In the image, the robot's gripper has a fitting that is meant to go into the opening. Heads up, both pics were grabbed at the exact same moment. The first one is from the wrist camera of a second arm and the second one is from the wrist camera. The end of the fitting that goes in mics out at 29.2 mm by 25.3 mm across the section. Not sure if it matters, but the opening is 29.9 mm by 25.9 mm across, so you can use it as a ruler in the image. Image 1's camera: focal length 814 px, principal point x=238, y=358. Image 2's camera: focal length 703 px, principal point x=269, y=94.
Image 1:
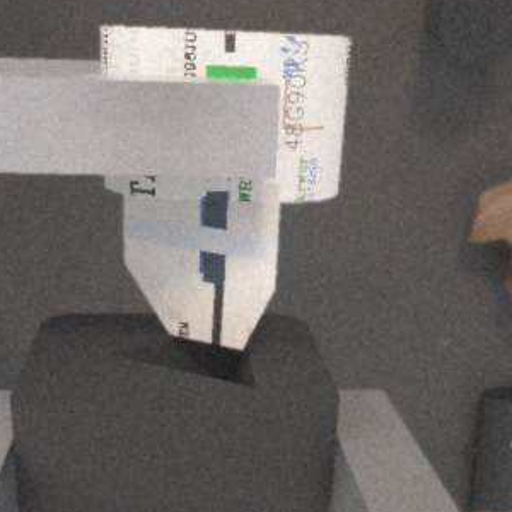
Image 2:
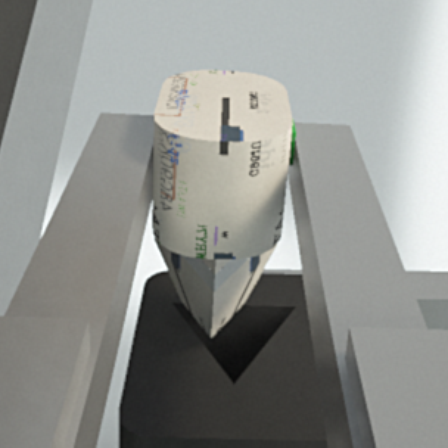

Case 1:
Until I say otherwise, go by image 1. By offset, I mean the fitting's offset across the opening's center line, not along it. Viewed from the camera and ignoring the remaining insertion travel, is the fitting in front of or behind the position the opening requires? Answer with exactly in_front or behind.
behind

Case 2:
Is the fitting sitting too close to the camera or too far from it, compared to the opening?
Too far

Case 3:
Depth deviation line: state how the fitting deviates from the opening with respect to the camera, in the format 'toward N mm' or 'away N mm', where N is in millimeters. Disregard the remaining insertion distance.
away 5.3 mm

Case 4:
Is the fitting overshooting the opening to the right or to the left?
right
